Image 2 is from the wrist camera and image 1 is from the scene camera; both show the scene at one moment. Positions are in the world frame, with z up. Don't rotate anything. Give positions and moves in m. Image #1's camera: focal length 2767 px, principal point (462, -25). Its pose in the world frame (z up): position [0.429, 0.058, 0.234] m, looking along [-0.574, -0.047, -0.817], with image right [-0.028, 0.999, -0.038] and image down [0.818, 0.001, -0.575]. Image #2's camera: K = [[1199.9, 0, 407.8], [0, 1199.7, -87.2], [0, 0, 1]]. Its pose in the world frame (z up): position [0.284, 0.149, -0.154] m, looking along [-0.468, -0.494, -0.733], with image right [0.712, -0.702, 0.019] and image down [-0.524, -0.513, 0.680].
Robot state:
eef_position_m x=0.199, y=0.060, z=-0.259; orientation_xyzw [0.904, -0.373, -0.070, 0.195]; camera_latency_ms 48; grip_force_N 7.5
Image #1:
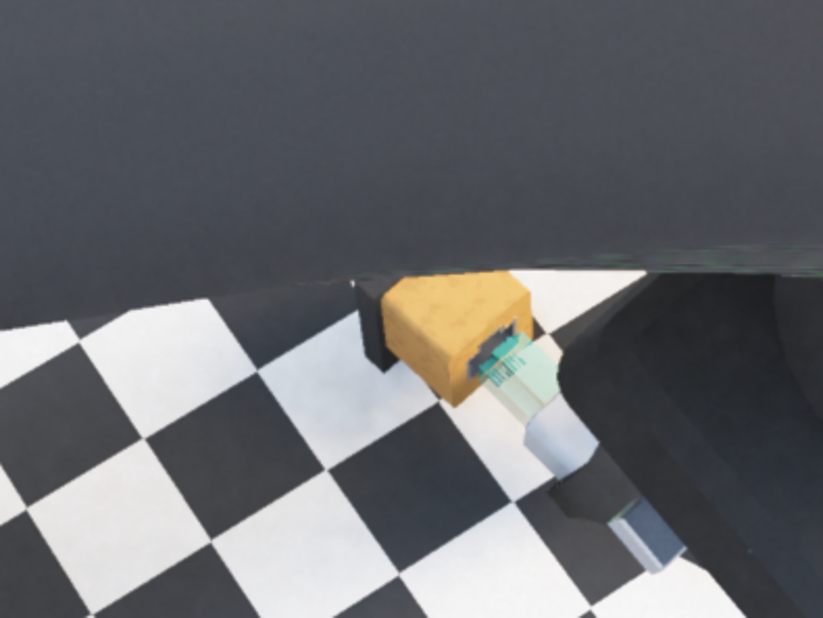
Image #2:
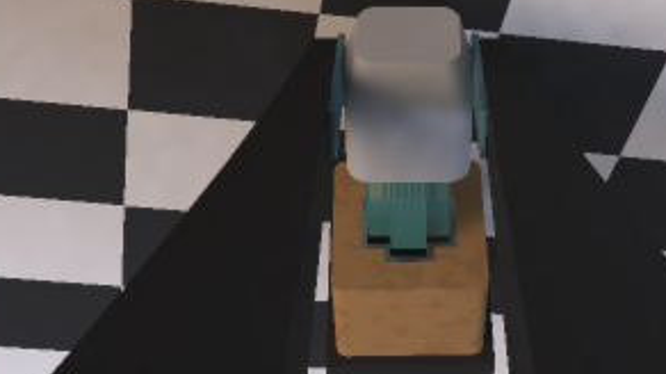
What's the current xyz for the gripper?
x=0.199, y=0.060, z=-0.259
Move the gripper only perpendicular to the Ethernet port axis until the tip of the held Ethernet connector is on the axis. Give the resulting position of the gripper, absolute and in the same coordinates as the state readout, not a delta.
x=0.199, y=0.060, z=-0.260
